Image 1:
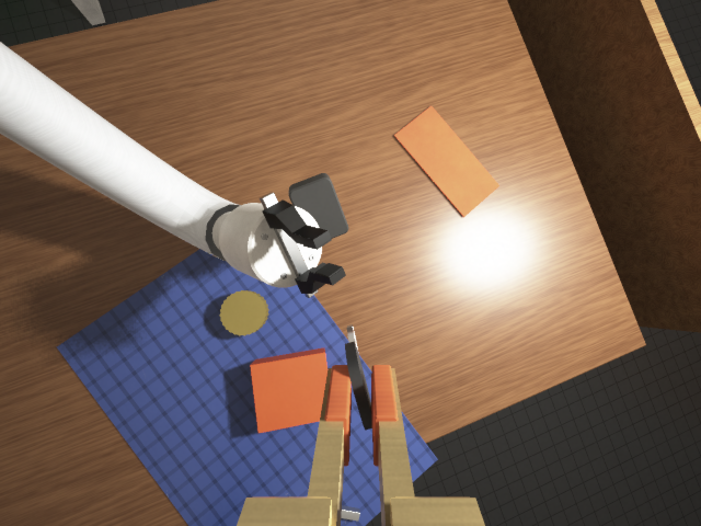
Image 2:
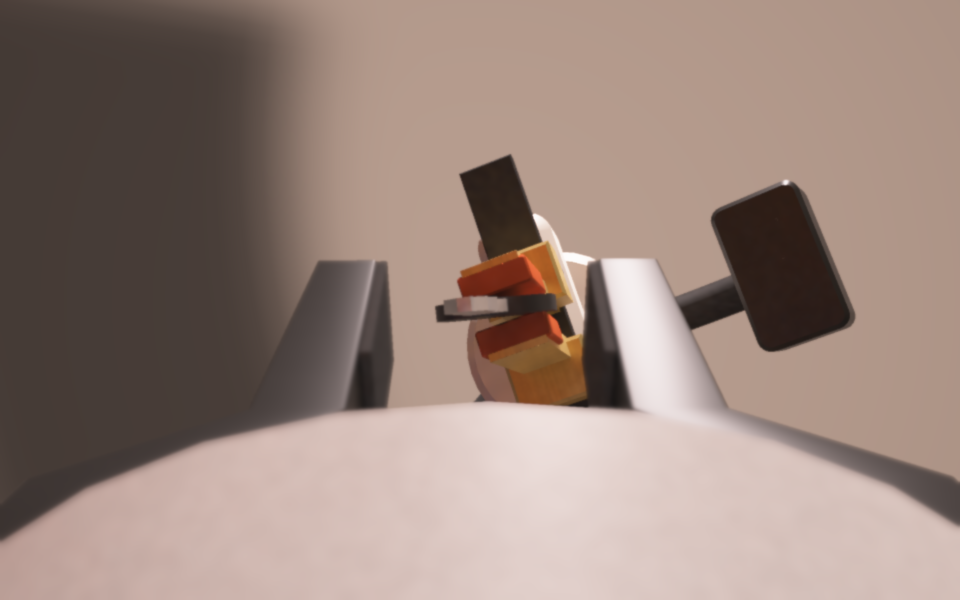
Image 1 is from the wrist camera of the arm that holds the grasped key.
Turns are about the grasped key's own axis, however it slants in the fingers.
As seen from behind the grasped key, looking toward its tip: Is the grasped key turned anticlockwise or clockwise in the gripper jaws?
Anticlockwise
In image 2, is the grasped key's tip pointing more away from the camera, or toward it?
Toward
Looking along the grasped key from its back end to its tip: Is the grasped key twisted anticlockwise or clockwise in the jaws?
Anticlockwise
